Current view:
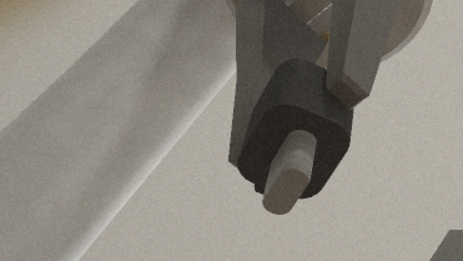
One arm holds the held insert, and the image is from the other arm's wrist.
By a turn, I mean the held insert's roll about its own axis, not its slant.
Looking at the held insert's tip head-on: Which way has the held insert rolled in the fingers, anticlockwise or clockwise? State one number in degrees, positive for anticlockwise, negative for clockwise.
19.2

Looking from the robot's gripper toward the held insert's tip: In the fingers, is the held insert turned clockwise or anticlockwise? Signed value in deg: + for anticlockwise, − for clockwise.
-19.2
